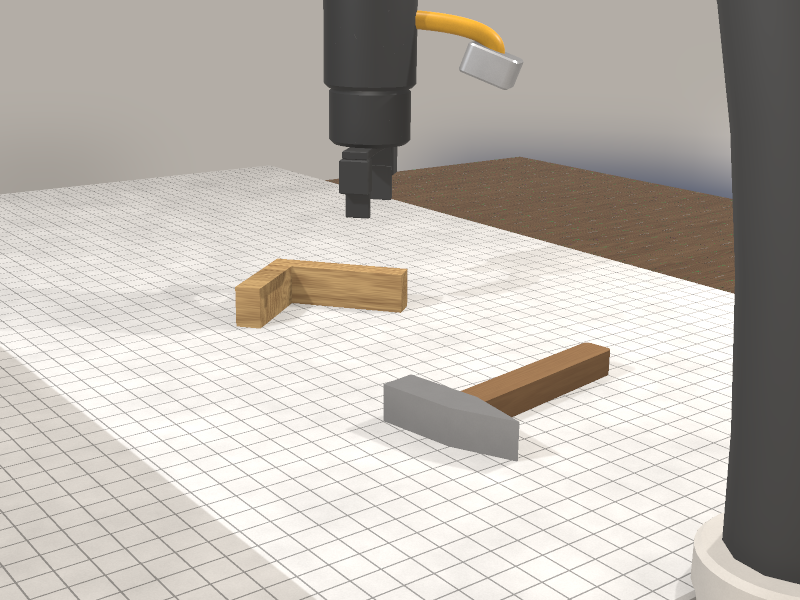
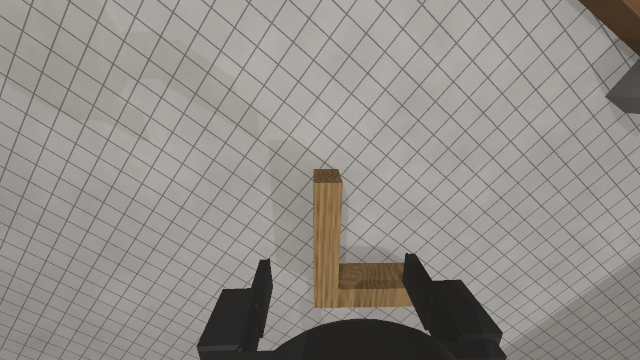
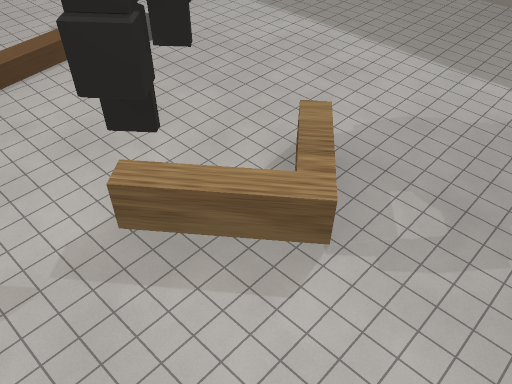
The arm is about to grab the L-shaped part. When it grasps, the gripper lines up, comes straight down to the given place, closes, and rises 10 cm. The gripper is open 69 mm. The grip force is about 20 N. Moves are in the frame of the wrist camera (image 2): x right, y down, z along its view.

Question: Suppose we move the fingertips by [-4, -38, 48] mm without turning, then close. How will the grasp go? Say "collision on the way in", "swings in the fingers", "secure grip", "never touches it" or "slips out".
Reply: secure grip
